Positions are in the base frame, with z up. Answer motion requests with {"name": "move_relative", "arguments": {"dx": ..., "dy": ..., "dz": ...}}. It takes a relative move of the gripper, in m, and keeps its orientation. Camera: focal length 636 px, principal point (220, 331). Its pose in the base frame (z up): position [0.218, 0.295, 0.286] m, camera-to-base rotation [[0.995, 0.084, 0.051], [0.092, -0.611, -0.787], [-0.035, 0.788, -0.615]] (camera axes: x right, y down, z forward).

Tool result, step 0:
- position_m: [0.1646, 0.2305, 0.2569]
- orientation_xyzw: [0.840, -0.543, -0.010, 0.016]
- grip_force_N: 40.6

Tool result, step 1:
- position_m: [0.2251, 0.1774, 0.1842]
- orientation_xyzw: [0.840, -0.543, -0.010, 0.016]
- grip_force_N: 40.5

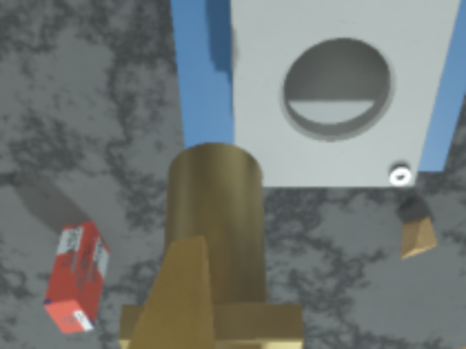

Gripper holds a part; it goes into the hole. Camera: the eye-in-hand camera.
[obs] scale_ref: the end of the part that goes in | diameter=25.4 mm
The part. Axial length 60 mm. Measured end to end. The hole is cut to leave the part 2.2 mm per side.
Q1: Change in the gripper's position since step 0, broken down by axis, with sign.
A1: [0.0605, -0.0531, -0.0727]
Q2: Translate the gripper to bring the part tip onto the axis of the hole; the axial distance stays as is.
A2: {"name": "move_relative", "arguments": {"dx": 0.0319, "dy": 0.0139, "dz": 0.0000}}
